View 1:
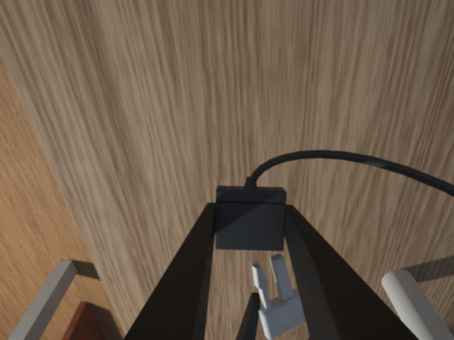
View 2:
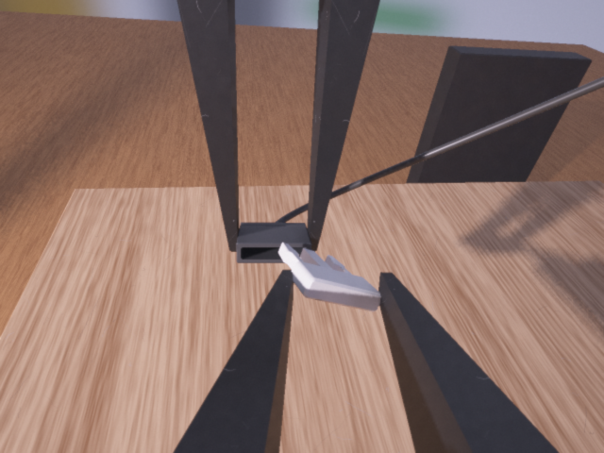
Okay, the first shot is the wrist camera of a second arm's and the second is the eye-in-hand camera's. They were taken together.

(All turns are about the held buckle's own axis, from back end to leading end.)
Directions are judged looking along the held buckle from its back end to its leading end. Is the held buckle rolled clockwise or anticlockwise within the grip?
clockwise
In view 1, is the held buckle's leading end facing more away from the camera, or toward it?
toward
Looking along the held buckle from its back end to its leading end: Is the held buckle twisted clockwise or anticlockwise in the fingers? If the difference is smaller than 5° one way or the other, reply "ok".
clockwise
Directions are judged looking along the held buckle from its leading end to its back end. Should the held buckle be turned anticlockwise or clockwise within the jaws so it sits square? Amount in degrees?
clockwise, 23°
